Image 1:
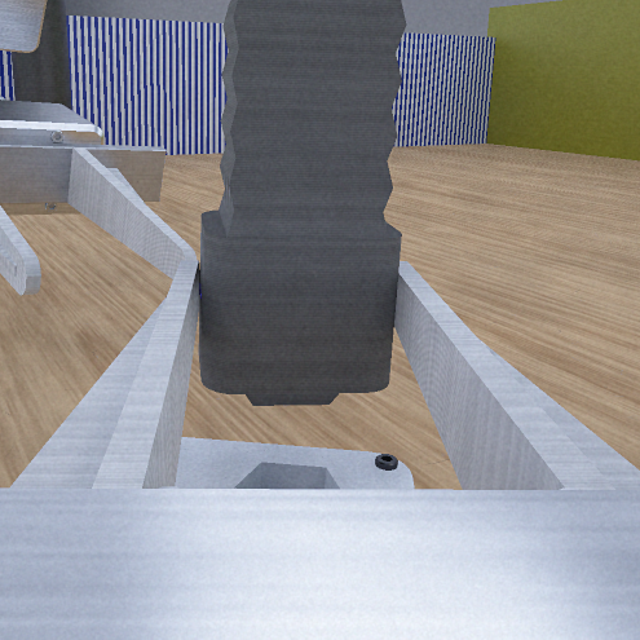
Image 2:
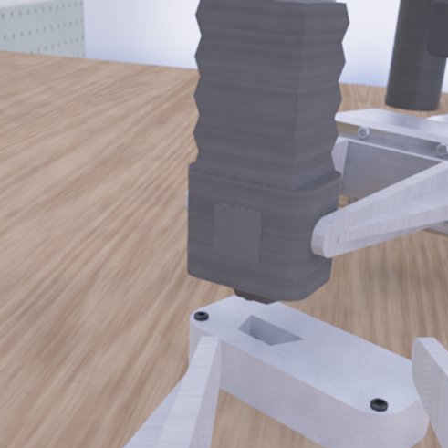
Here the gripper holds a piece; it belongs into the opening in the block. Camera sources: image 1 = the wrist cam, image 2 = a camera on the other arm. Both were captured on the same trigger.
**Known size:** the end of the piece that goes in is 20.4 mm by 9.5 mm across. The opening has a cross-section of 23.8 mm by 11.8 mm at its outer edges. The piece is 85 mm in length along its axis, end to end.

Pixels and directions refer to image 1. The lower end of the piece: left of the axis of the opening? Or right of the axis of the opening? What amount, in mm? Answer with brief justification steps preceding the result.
Leading end at (288, 397), opening at (291, 478)
Gap along the axis ≈ 15.7 mm
Pushed straight in, it lands at (286, 461)
Its miss has a component of 5.4 px left
Scale that way ≈ 4.48 px/mm
Offset = 5.4 / 4.48 = 1.2 mm
Answer: 1.2 mm left

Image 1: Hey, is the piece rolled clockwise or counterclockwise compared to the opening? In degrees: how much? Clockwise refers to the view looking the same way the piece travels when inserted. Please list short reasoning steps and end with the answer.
Across its leading end, its midline runs from (252, 398) to (324, 397)
Matched to the opening, that would run from (252, 394) to (325, 400)
So it's rolled about 13° counterclockwise
Answer: 13° counterclockwise

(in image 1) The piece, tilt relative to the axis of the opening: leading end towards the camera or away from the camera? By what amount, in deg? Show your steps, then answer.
Leading end at (288, 397)
50 mm back along its center line: (299, 174)
If it were straight, that would be at (295, 174)
The difference has a component of 0.3 px towards the camera
At about 0.61 px/mm, that's 0.3 / 0.61 = 0.5 mm
Its back end leans asin(0.5 / 50) = 1° that way, so its leading end points away from the camera
Answer: 1° away

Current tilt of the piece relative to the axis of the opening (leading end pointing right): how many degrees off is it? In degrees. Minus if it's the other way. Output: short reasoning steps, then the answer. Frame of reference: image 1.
Leading end at (288, 397)
50 mm back along its center line: (299, 174)
If it were straight, that would be at (295, 174)
The difference has a component of 4.5 px right
At about 4.83 px/mm, that's 4.5 / 4.83 = 0.9 mm
Its back end leans asin(0.9 / 50) = 1° that way, so its leading end points left
Answer: -1

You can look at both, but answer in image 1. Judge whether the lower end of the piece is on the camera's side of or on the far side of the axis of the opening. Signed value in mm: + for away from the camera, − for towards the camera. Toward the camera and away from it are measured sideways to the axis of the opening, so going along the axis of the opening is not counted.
7.3

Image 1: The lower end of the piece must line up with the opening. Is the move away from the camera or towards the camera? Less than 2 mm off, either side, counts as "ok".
towards
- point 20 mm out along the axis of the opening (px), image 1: (294, 393)
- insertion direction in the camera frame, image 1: [-0.01, 0.97, 0.23]
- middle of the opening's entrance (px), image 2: (265, 331)
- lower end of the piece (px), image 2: (257, 296)
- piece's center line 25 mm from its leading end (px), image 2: (262, 219)
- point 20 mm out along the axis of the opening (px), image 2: (270, 276)
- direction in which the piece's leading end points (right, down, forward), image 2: [-0.06, 0.89, 0.45]
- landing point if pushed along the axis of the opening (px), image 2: (254, 340)
